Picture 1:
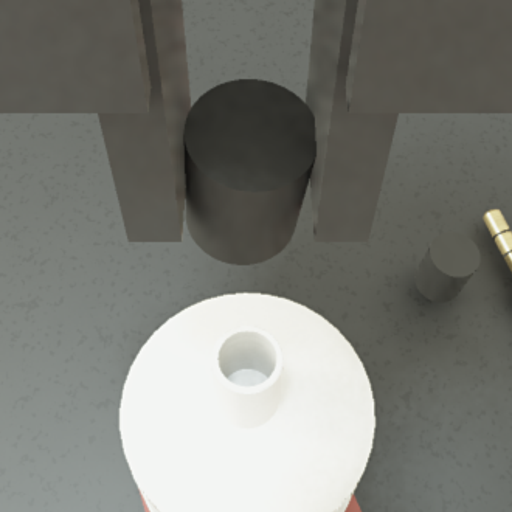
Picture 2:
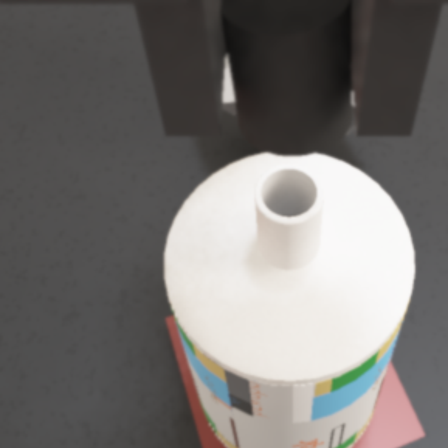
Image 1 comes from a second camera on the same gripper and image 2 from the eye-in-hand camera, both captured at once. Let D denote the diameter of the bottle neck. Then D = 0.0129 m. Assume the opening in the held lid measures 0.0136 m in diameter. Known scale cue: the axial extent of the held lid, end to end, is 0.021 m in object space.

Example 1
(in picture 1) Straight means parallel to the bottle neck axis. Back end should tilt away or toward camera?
away
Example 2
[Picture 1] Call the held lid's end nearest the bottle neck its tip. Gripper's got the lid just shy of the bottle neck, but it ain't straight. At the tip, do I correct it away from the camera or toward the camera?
Toward
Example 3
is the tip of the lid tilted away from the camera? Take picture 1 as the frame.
yes
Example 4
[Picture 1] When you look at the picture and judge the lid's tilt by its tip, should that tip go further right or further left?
The tip should go further right.
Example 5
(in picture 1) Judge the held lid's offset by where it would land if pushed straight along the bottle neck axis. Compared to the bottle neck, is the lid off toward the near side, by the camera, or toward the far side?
Toward the far side, 7.9 mm.
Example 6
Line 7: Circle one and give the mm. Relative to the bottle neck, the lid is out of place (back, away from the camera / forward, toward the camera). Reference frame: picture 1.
Back, away from the camera, 7.9 mm
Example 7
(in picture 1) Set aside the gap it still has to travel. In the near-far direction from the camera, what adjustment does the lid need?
Move it nearer the camera.
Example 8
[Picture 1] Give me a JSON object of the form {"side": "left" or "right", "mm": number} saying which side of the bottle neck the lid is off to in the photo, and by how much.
{"side": "left", "mm": 0.8}
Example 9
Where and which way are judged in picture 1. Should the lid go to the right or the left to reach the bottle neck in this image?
The right
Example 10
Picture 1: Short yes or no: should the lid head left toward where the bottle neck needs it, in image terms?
No
